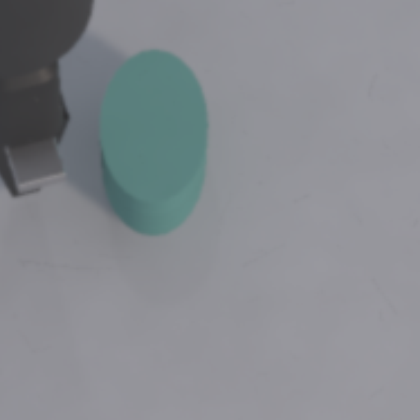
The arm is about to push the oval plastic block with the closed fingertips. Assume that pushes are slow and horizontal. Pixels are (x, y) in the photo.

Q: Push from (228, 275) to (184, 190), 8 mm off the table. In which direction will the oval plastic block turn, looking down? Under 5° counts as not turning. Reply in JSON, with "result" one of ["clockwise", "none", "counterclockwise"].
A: {"result": "none"}
